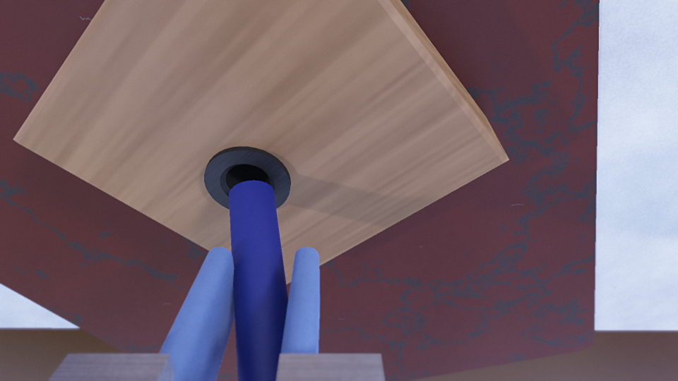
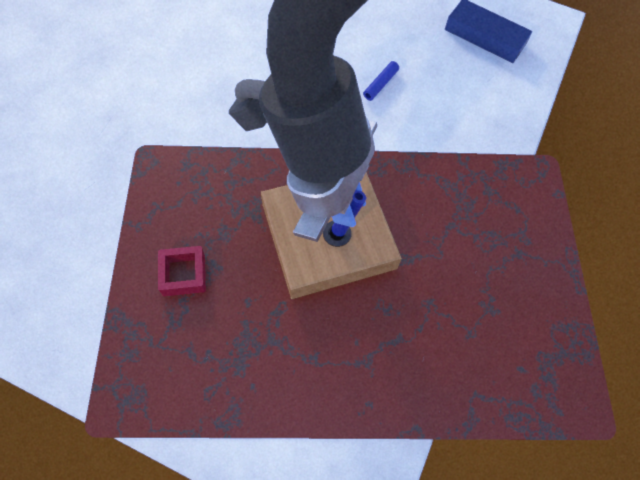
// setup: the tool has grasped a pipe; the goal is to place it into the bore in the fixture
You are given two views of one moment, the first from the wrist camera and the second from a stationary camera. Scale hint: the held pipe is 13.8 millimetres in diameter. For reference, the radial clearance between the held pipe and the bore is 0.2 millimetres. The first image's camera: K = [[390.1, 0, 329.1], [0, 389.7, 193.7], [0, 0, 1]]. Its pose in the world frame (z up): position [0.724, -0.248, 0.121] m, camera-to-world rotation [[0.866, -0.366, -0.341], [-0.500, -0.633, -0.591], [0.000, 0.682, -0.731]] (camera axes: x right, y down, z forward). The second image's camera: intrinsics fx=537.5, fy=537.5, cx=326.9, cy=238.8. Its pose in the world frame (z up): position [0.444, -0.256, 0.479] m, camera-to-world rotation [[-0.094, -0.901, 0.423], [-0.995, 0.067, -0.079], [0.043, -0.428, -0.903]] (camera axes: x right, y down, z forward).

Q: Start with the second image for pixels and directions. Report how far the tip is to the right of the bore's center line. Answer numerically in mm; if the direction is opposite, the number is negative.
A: +1.1
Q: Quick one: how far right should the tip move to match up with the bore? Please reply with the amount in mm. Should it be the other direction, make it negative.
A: -1.1
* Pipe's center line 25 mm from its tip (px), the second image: (347, 215)
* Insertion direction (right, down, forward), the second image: [-0.04, 0.43, 0.90]
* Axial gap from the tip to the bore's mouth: 3.8 mm
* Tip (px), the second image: (338, 229)
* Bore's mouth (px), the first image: (247, 184)
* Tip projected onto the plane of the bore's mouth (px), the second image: (338, 231)
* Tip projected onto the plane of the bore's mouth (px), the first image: (253, 186)
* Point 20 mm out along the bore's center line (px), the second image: (338, 223)
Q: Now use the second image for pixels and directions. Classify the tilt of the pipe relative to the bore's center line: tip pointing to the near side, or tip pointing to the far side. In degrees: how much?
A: 7.4 degrees to the near side
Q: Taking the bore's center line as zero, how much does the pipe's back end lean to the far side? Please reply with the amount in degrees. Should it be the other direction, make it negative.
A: +7.4
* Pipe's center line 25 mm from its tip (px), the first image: (258, 267)
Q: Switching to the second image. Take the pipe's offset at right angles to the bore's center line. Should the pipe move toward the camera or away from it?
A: toward
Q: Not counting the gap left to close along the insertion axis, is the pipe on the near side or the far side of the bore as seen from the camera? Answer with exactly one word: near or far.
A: far
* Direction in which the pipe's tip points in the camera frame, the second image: [-0.29, 0.49, 0.82]
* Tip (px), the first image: (251, 194)
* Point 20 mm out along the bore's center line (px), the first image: (236, 232)
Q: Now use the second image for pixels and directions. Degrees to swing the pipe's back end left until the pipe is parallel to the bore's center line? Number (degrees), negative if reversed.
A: +13.4
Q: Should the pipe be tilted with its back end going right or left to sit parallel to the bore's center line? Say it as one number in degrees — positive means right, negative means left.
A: -13.4
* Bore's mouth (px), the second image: (337, 232)
